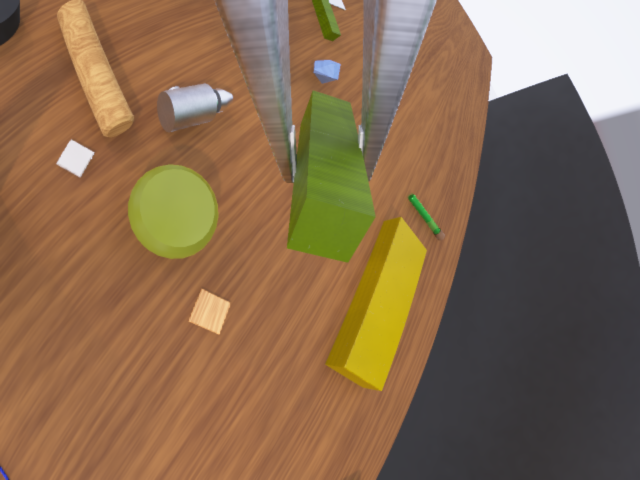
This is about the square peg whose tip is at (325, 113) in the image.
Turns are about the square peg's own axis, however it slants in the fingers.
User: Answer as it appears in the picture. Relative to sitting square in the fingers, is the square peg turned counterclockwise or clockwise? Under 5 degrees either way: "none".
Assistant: Clockwise
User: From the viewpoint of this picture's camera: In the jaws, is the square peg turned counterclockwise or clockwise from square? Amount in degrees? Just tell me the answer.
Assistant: Clockwise, 20 degrees
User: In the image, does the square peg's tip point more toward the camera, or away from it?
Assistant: Away
